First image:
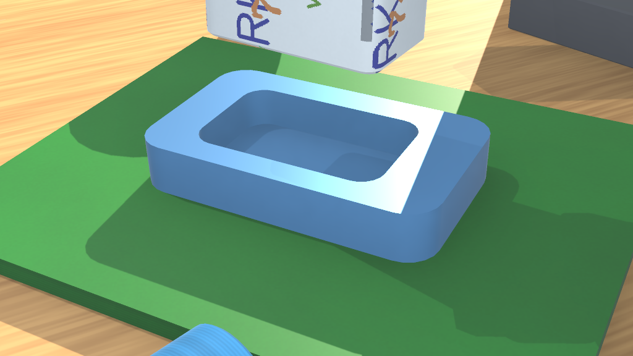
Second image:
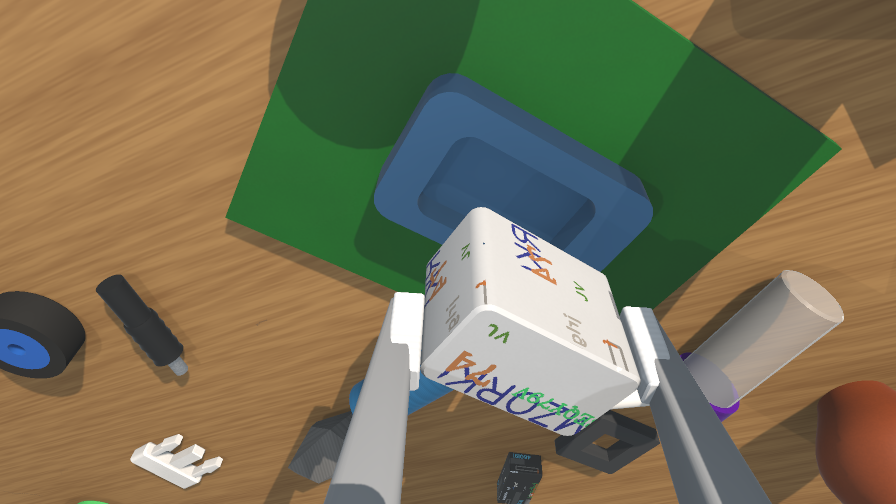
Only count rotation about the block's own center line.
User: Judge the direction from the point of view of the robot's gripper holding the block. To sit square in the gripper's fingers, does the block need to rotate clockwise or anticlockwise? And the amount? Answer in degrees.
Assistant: 29° anticlockwise
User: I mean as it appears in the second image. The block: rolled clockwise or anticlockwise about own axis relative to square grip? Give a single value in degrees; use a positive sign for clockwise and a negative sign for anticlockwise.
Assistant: +29
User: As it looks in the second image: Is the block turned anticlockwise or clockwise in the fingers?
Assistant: Clockwise
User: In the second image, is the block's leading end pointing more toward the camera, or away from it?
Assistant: Away
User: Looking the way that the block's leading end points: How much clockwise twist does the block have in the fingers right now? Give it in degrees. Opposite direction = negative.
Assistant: +29
